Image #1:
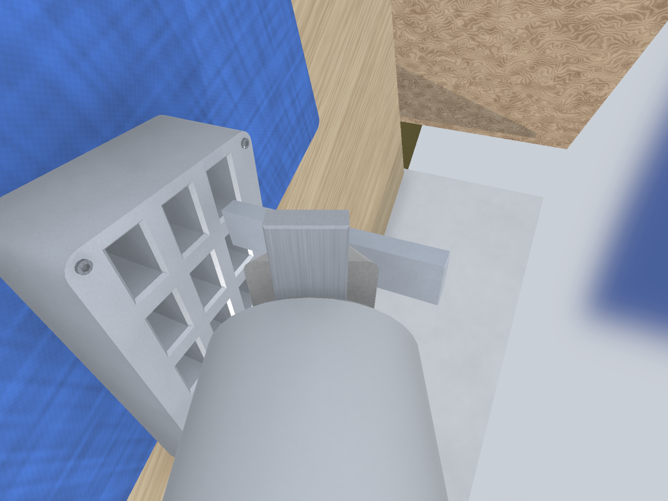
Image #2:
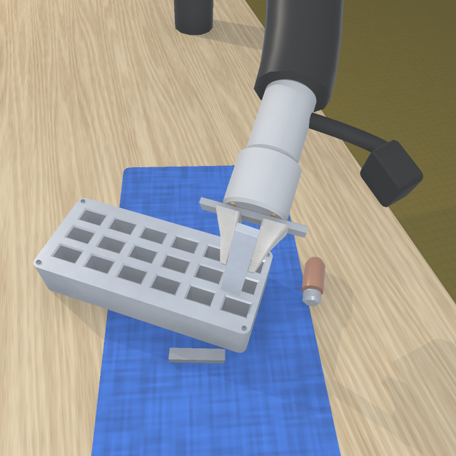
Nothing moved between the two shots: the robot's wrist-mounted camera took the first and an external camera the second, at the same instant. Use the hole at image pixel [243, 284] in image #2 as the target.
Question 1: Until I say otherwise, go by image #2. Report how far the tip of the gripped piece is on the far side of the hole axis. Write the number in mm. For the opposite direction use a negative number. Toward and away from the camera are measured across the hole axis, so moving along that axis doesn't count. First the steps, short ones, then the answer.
Image #2: tip at [231, 289], hole at [243, 284]
Image #1: tip at [232, 222], hole at [188, 221]
Let g be the gap along the axis, d the offset away from image #2's camera, and s the offset to the right in image #2
s ≈ -10.7 mm
In image #2 it looks -6.6 mm out along the axis: 0.5 g + 0.86 d + 0.02 s = -6.6
In image #1 it looks 16.6 mm out along the axis: 0.78 g - 0.33 d - 0.54 s = 16.6
Solving: g = 8.6 mm, d = -12.4 mm
So: -12.4
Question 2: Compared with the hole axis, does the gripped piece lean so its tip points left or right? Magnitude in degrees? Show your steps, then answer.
Tip at [231, 289]
50 mm back along its center line: [239, 258]
If it were straight, that would be at [234, 259]
The difference has a component of 5.2 px right
At about 1.23 px/mm, that's 5.2 / 1.23 = 4.2 mm
Its tail end leans asin(4.2 / 50) = 5° that way, so its tip points left
So: 5° left
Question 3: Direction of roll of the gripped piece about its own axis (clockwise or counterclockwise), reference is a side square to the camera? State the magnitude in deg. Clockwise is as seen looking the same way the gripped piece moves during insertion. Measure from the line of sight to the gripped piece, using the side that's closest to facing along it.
4° clockwise
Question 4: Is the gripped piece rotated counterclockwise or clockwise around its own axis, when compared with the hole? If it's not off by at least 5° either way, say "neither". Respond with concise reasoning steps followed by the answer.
Across its tip, its midline runs from [222, 286] to [240, 292]
Matched to the hole, that would run from [222, 286] to [240, 292]
So it's rolled about 0°
So: neither
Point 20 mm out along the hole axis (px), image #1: [231, 235]
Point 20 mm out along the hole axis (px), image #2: [245, 272]
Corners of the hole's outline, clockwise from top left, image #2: [233, 274], [257, 281], [253, 293], [229, 286]
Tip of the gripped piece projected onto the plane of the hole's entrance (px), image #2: [230, 294]
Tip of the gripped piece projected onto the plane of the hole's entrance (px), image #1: [215, 217]
